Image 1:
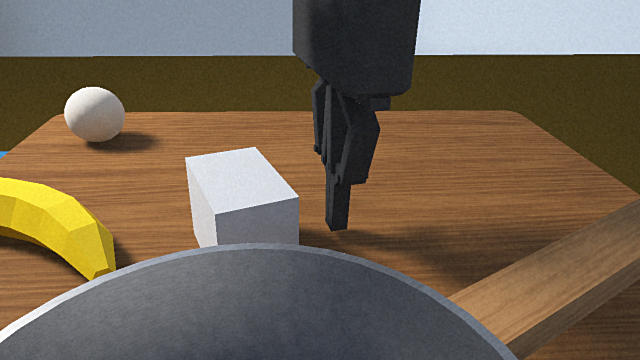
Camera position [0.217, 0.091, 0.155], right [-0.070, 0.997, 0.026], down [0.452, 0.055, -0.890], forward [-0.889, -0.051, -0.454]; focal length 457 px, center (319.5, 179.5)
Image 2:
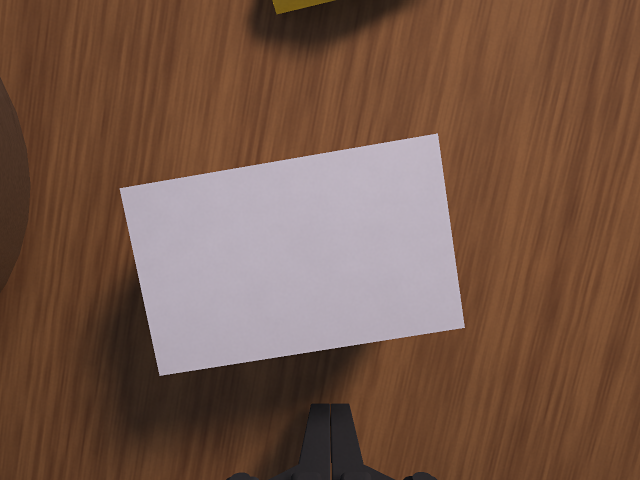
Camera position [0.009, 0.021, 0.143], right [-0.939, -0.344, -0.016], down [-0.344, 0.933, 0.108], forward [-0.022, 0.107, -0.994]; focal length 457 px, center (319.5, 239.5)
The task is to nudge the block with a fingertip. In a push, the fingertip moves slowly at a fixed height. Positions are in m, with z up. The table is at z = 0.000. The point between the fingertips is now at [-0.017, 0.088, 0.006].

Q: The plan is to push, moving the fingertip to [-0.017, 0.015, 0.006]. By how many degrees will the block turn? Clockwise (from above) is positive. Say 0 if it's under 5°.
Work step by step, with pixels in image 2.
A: The push goes from [330, 419] to [418, 201].
In image 2, it goes mostly up.
The center of mass is at [300, 244]. Projected to the push's height, it's at [304, 237].
The push's line passes right of the center of mass.
Pushing up, right of the center of mass, turns it counterclockwise.
Answer: -27
